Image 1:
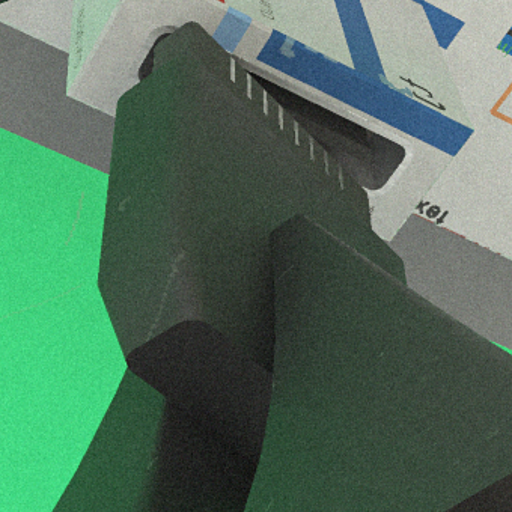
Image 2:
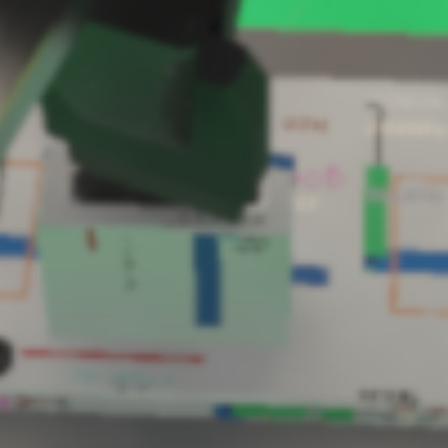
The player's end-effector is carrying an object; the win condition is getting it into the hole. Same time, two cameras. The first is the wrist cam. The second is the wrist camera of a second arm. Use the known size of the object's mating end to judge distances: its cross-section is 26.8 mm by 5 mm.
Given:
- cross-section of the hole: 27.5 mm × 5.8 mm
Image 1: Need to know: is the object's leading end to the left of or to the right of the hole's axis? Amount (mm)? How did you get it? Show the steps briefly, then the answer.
Leading end at [266, 124], hole at [275, 115]
Gap along the axis ≈ 2.0 mm
Pushed straight in, it lands at [264, 114]
Its miss has a component of 10.6 px to the left
Scale that way ≈ 10.49 px/mm
Offset = 10.6 / 10.49 = 1.0 mm
Answer: left, 1.0 mm
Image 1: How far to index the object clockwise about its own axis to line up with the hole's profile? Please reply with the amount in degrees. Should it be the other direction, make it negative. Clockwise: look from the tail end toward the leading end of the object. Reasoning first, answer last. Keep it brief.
Across its leading end, its midline runs from [245, 138] to [287, 111]
Matched to the hole, that would run from [252, 143] to [280, 106]
So it's rolled about 20° clockwise
Answer: -20
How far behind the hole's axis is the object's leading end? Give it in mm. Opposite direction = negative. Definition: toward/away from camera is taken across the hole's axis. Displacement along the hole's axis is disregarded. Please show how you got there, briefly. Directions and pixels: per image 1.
Image 1: leading end at [266, 124], hole at [275, 115]
Image 2: leading end at [158, 181], hole at [166, 188]
Let g be the gap along the axis, d the offset away from image 1's camera, and s the offset to the right in image 1
s ≈ -1.0 mm
In image 1 it looks 0.7 mm out along the axis: 0.51 g + 0.86 d + 0.01 s = 0.7
In image 2 it looks 1.0 mm out along the axis: 0.62 g - 0.65 d + 0.44 s = 1.0
Solving: g = 2.0 mm, d = -0.3 mm
Answer: -0.3
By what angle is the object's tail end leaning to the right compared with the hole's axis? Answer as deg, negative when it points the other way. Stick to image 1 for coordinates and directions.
-5
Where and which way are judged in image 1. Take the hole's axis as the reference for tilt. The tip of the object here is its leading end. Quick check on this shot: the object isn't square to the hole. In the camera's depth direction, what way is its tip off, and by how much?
Toward the camera, 6°
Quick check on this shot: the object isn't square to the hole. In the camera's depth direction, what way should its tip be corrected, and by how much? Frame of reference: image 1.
Away from the camera, 6°
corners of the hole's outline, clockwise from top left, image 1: [162, 28], [410, 149], [378, 193], [132, 79]
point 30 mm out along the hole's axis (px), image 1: [311, 310]
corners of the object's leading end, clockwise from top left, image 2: [81, 137], [251, 198], [238, 227], [66, 164]
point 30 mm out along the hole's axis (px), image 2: [159, 48]
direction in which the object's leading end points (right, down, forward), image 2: [0.01, 0.44, 0.90]
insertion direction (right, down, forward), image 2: [0.01, 0.56, 0.83]
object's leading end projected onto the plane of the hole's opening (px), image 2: [159, 190]
